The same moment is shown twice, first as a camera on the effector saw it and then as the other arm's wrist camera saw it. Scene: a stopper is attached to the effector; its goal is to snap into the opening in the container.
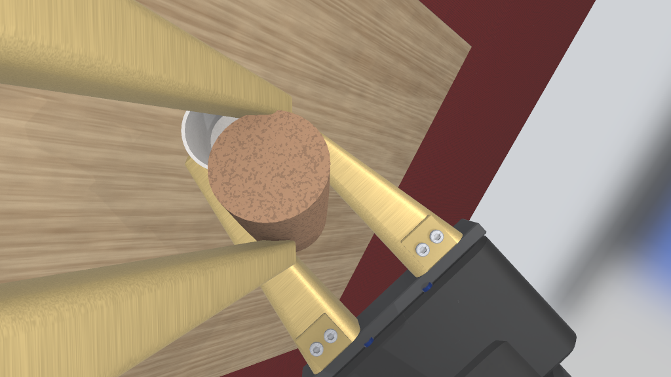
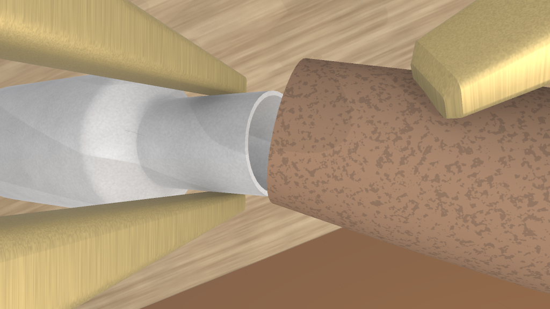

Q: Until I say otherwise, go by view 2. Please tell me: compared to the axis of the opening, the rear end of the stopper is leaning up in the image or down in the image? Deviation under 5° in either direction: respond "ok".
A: Down

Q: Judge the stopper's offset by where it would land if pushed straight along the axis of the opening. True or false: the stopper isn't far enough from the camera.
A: True

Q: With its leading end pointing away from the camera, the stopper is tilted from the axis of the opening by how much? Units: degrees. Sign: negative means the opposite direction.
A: -17

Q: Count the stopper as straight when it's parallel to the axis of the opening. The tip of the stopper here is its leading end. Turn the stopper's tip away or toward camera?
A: away
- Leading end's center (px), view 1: [287, 214]
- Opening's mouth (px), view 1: [223, 130]
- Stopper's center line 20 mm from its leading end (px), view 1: [280, 194]
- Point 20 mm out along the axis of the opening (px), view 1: [211, 124]
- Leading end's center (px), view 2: [291, 132]
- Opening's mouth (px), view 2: [275, 143]
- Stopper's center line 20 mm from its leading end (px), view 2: [404, 157]
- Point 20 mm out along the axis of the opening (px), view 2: [335, 144]
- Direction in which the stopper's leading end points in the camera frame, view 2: [-0.94, -0.23, 0.24]
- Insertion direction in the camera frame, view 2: [-0.86, -0.02, 0.52]
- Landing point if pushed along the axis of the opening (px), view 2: [177, 133]
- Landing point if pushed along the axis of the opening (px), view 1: [292, 210]
